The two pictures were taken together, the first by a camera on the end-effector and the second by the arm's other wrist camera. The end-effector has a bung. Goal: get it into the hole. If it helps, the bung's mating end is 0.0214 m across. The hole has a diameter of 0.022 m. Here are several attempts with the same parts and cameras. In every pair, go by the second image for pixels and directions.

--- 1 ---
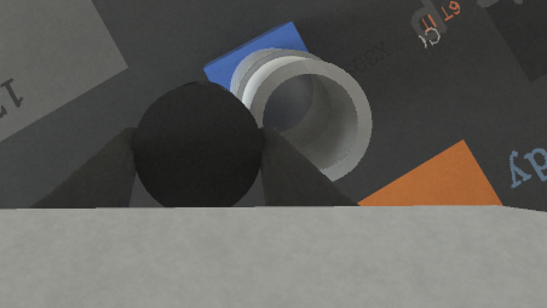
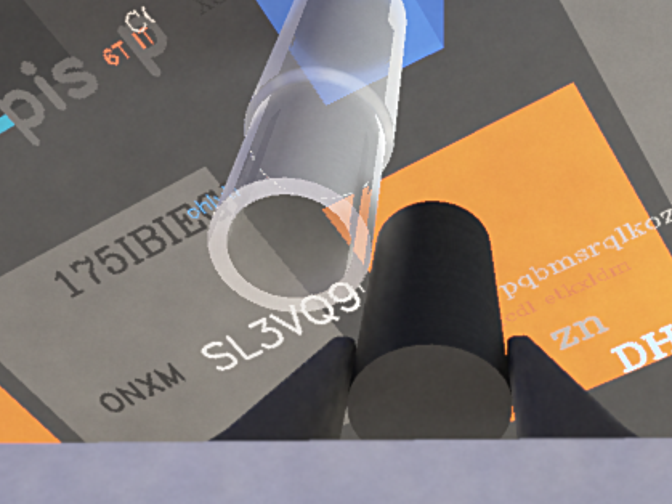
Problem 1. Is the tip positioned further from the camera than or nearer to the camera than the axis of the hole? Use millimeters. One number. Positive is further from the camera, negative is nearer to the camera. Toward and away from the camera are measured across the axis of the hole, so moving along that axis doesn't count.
-4.5

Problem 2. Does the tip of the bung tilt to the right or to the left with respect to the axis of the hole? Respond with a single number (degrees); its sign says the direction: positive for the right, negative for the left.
0

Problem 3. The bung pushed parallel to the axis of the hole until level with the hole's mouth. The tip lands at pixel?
(433, 244)

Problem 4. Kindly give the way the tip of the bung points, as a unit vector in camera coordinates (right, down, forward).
[0.00, -0.47, 0.88]

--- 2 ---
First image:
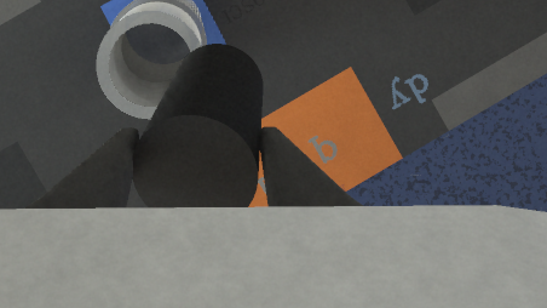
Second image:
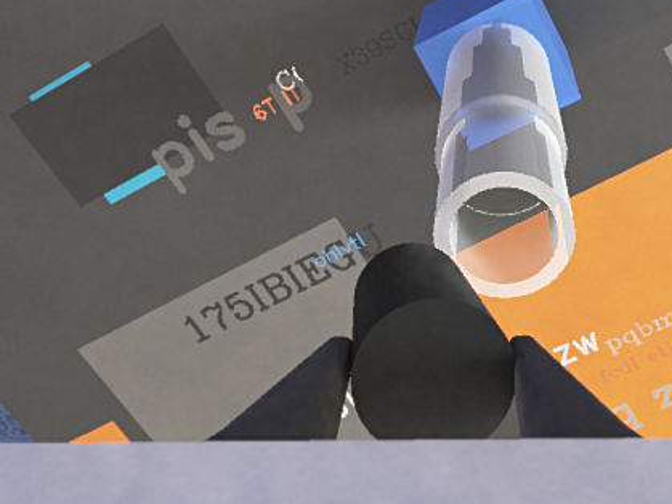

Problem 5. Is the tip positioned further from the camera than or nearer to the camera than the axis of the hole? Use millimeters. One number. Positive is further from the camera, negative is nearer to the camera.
-0.1

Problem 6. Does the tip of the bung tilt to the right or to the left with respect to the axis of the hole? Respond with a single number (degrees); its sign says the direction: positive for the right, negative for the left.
-9

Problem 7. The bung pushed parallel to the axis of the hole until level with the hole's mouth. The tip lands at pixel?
(420, 231)

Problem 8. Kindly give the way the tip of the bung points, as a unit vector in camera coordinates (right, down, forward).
[-0.13, -0.11, 0.99]

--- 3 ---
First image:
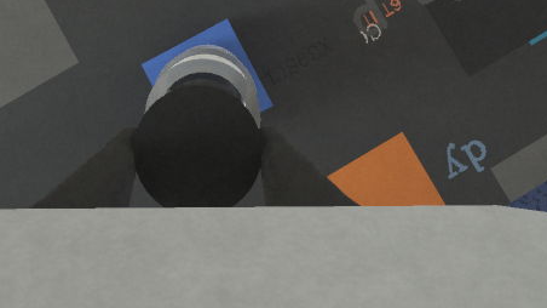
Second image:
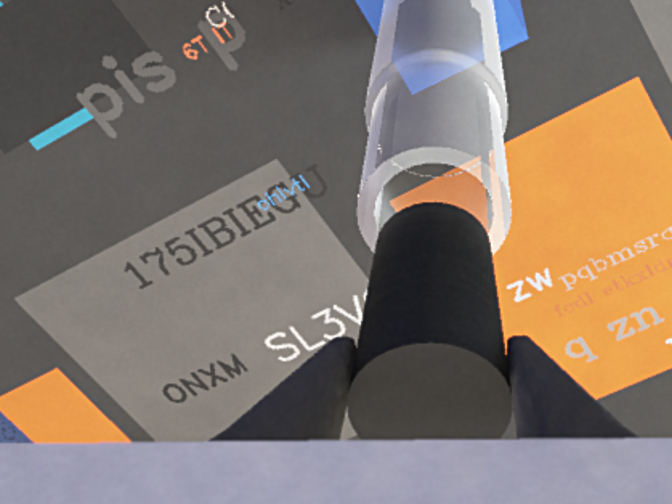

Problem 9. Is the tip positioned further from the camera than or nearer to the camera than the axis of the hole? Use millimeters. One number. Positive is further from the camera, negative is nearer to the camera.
0.0

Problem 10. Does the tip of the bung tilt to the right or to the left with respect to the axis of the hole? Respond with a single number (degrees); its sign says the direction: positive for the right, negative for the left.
0

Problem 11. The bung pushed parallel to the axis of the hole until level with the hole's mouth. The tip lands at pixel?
(434, 214)

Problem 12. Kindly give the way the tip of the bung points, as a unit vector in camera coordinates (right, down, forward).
[0.00, -0.46, 0.89]

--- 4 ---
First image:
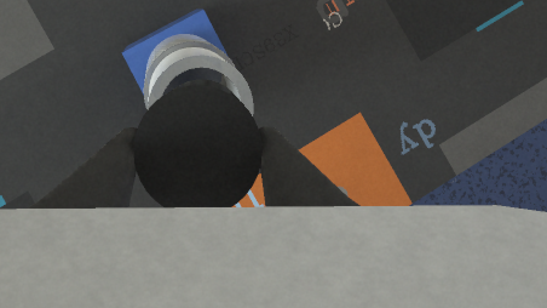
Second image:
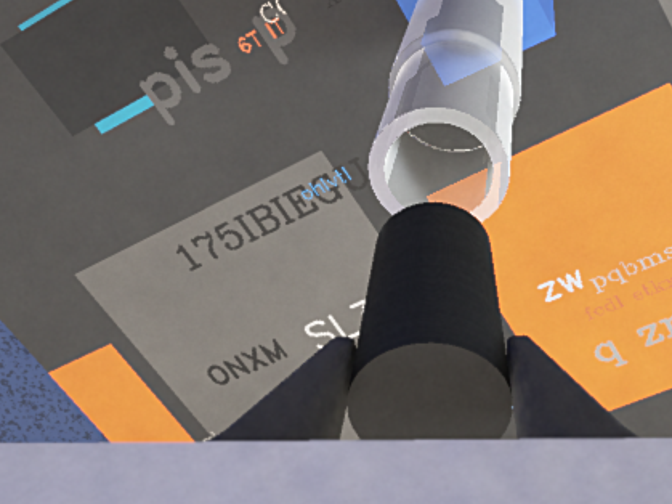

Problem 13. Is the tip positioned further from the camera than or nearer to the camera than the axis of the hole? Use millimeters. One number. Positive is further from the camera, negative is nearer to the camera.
0.3

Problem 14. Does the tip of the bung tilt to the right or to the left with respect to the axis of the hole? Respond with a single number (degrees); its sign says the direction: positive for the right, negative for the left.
-5

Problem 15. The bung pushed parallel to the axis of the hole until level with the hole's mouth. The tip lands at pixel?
(446, 175)

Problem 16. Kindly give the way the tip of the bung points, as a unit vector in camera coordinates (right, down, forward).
[0.00, -0.46, 0.89]

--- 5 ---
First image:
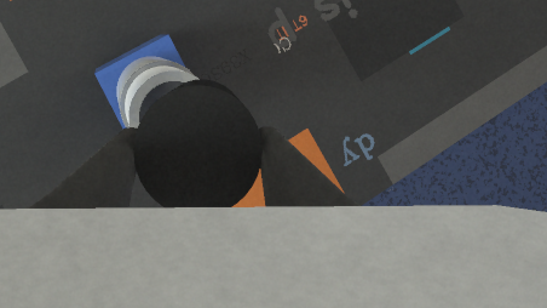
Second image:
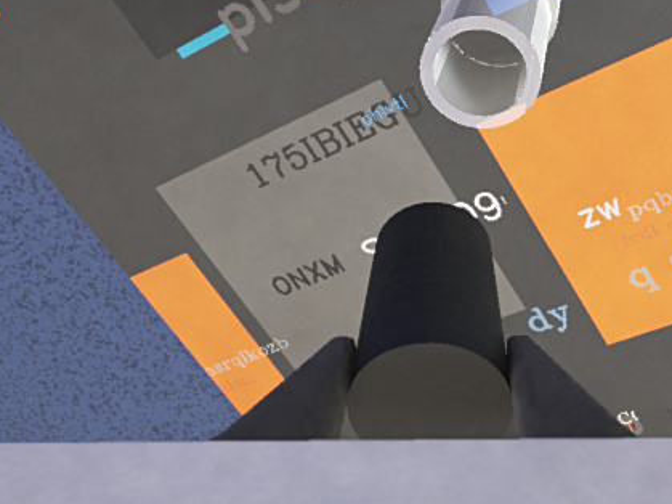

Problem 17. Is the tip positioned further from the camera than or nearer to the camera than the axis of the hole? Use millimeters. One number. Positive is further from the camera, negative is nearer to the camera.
5.1

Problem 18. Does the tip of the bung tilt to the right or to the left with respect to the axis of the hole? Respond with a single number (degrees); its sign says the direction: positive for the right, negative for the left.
-9

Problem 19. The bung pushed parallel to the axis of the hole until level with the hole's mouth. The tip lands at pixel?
(479, 94)

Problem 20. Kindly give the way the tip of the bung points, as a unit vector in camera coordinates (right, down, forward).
[0.00, -0.46, 0.89]
